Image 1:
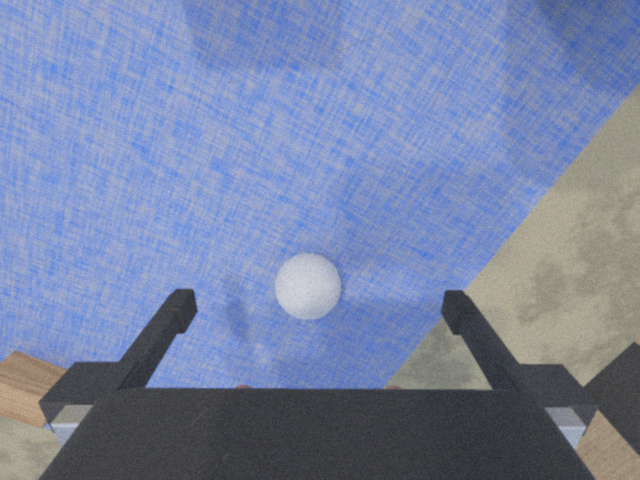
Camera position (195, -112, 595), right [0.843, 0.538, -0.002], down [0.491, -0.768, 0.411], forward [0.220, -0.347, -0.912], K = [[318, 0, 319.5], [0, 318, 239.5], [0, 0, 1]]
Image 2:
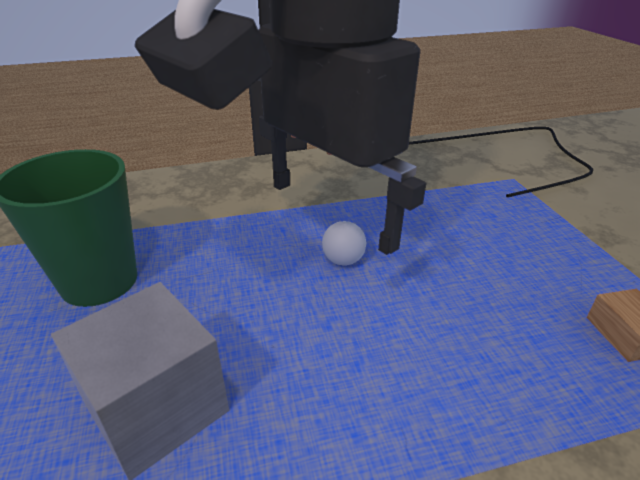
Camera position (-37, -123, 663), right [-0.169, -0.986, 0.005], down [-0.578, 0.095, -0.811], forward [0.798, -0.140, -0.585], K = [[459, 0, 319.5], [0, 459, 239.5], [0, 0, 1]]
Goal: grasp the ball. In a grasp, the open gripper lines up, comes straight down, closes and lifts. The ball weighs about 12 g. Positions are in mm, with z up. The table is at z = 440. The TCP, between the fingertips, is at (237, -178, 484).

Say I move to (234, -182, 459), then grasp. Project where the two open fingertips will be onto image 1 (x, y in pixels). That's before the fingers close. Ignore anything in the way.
(205, 274) and (414, 275)

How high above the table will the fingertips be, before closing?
19 mm

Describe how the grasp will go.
It's held firmly, and lifts cleanly.

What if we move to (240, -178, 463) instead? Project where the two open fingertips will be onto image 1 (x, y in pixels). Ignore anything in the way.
(217, 278) and (432, 279)

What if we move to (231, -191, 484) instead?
(172, 314) and (412, 315)

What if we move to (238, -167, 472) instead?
(220, 268) and (452, 270)

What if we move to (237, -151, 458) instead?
(239, 226) and (461, 228)

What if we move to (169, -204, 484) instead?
(14, 268) and (272, 270)

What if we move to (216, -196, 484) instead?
(133, 308) and (376, 309)
